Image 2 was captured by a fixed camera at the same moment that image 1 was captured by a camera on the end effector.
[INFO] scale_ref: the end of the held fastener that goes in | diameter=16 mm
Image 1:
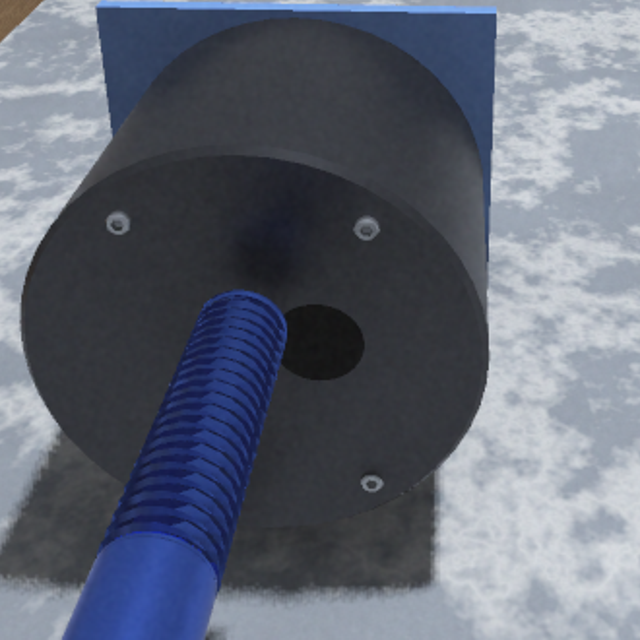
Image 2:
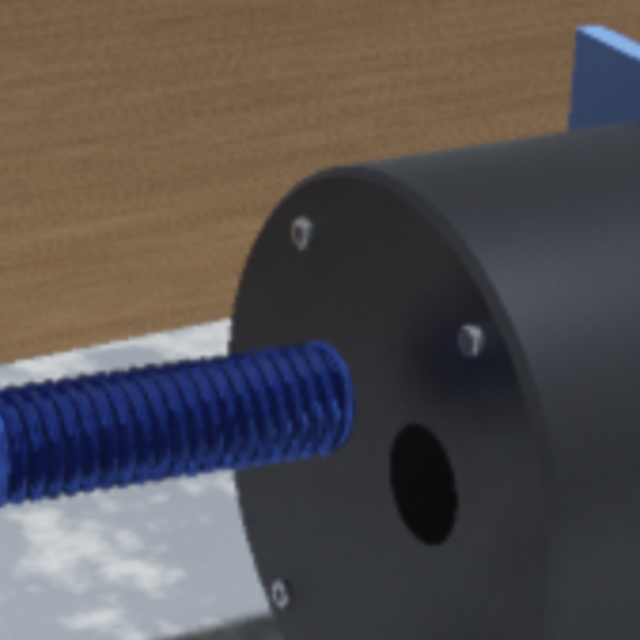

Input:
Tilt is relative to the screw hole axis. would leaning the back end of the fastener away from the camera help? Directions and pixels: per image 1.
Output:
yes
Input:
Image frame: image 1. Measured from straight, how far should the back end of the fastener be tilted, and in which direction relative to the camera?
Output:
2°, away from the camera
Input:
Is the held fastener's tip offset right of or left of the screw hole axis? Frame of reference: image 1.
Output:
Left
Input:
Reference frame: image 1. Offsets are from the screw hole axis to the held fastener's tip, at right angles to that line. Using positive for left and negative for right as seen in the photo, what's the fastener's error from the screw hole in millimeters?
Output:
+13 mm
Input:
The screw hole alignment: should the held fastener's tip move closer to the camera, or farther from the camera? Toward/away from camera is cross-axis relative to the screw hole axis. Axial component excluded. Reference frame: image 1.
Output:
Farther
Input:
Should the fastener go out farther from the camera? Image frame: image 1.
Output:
Yes
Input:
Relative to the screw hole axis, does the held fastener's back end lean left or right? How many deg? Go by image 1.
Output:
Left, 1°
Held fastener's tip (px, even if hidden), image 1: (243,326)
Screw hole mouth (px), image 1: (317,343)
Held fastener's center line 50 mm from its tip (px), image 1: (159,568)
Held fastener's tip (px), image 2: (327,396)
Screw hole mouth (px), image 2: (422,484)
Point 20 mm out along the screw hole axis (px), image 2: (298,512)
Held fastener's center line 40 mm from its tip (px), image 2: (65,437)
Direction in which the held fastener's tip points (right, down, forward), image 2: [0.82, -0.10, 0.56]
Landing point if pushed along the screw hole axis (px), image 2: (384,384)
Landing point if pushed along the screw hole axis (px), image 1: (253,294)
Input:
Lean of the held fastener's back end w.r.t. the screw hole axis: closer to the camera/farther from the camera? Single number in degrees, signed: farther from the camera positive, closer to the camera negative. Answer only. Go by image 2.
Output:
-1
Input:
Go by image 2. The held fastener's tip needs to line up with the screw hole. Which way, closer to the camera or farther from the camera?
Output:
Closer
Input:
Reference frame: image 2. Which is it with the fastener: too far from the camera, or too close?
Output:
Too far from the camera, 5 mm.
